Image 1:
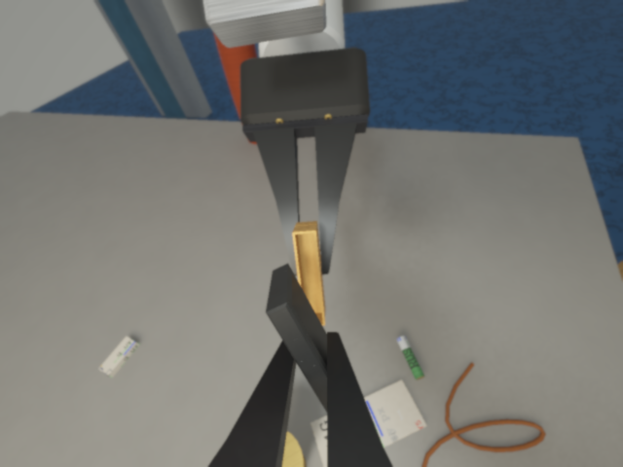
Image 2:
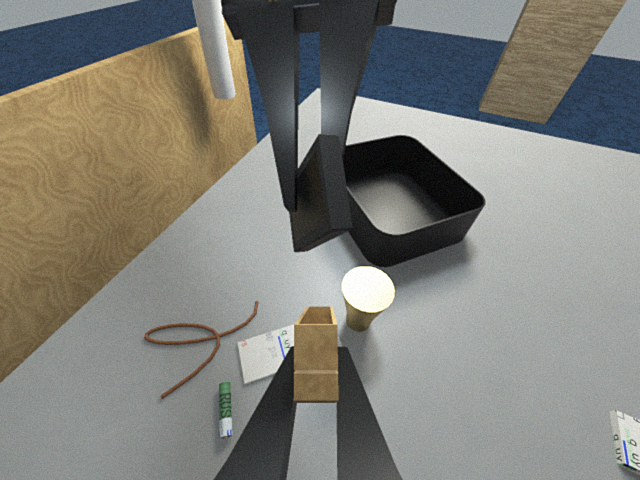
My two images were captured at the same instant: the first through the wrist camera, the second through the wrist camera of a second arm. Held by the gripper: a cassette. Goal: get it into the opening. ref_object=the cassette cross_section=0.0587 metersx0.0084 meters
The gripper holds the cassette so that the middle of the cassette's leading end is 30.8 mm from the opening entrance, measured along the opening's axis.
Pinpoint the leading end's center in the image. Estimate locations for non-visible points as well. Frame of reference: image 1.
(306, 313)
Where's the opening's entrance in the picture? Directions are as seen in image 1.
(309, 281)
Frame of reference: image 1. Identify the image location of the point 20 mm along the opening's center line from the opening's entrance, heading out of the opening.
(307, 298)
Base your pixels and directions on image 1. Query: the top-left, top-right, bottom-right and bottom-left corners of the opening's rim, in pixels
(294, 234), (313, 232), (323, 323), (305, 324)
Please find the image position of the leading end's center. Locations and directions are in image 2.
(317, 243)
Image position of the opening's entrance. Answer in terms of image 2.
(318, 313)
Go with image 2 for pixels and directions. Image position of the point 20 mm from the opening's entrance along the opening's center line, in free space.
(317, 266)
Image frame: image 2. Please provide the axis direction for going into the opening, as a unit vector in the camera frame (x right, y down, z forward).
[0.01, 0.99, -0.14]
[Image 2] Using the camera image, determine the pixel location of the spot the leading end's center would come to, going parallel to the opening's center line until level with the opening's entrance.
(317, 312)
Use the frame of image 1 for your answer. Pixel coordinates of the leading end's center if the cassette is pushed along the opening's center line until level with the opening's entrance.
(310, 285)
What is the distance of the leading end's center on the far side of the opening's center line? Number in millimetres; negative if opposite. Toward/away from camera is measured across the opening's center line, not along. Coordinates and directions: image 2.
+2.6
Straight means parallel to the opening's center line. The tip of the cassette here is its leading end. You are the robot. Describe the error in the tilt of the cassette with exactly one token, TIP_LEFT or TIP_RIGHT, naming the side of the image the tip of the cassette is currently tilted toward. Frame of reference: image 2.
TIP_RIGHT
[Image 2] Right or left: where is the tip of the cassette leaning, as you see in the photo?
right
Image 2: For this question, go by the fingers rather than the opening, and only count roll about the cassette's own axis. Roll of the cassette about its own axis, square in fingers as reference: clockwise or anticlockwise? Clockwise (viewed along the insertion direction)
Anticlockwise
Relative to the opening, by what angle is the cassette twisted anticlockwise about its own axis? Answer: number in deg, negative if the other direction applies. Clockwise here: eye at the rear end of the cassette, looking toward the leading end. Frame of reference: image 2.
+20
